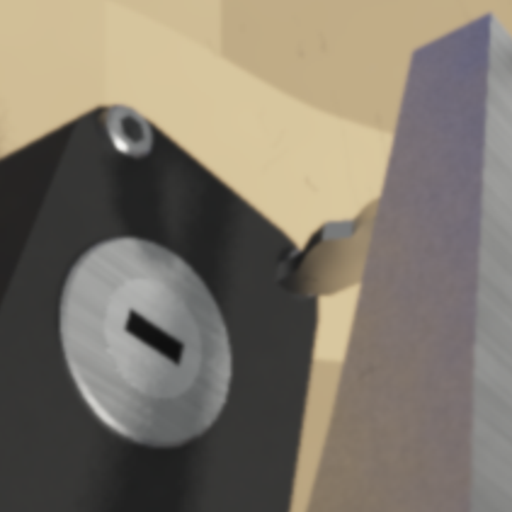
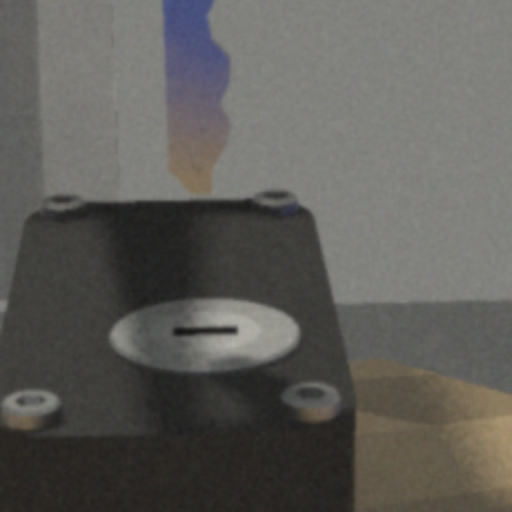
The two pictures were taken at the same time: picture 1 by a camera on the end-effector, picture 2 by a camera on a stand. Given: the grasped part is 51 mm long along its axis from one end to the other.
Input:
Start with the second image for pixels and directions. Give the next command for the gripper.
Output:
It's lined up and straight, so slide it straight in.
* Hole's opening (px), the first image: (154, 337)
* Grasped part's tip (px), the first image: (284, 278)
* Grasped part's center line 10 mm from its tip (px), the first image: (362, 243)
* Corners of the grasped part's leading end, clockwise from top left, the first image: (279, 263), (293, 275), (290, 293), (275, 281)
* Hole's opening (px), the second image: (205, 331)
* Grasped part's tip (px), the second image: (201, 191)
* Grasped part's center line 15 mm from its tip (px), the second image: (198, 63)
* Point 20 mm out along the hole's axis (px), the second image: (200, 172)
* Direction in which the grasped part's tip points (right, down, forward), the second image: [0.00, 0.88, 0.47]
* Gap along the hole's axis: 17.7 mm
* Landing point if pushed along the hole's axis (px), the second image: (205, 331)
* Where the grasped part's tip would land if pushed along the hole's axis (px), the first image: (155, 336)

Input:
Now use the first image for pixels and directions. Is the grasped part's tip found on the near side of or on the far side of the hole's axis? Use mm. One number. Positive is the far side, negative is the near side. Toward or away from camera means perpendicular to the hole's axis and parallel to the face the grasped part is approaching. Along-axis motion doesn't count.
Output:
0.1
